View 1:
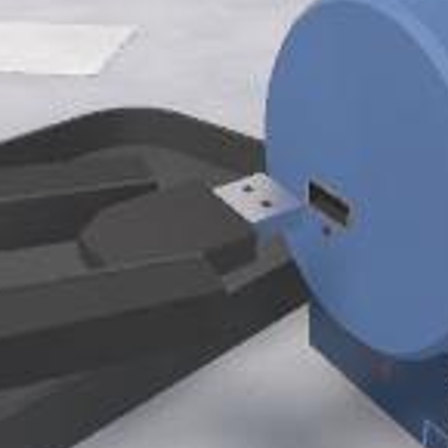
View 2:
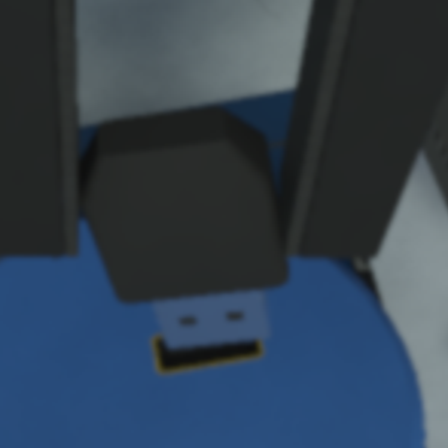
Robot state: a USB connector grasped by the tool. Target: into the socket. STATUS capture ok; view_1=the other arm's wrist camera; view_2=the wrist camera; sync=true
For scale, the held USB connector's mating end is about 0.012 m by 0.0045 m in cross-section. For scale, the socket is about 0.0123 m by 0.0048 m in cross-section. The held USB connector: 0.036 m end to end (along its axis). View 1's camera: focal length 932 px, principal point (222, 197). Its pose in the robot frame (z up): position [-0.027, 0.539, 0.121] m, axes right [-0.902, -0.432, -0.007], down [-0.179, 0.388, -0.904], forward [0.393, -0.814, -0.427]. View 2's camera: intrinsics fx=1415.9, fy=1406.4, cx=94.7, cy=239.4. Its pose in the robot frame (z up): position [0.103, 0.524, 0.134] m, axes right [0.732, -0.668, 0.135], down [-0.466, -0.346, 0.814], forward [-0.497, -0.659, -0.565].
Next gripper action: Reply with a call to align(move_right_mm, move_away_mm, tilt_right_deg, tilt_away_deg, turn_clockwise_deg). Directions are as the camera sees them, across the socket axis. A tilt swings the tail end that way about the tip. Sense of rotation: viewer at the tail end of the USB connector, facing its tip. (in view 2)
align(-1.5, 2.6, 6, -2, -8)
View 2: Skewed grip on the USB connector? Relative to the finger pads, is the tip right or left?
right
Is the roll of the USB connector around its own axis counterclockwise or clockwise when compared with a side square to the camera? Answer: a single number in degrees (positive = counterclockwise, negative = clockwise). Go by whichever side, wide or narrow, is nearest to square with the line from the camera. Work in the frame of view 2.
-12
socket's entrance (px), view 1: (328, 204)
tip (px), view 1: (282, 198)
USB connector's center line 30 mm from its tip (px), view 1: (132, 252)
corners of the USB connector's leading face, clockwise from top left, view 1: (262, 171), (305, 203), (303, 225), (261, 192)
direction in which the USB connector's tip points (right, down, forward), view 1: [0.82, -0.29, 0.49]
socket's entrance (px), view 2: (207, 346)
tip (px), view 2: (218, 327)
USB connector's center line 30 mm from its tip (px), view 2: (172, 171)
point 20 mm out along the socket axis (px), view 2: (198, 257)
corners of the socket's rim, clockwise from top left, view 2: (154, 338), (253, 321), (261, 354), (160, 372)
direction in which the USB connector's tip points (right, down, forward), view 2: [0.22, 0.57, 0.79]
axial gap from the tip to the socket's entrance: 9 mm
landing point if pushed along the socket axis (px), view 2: (221, 364)
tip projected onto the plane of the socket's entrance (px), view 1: (324, 187)
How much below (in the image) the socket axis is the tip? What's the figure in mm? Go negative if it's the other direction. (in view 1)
-3
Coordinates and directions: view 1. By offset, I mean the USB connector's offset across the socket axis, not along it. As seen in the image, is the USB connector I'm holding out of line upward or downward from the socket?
upward
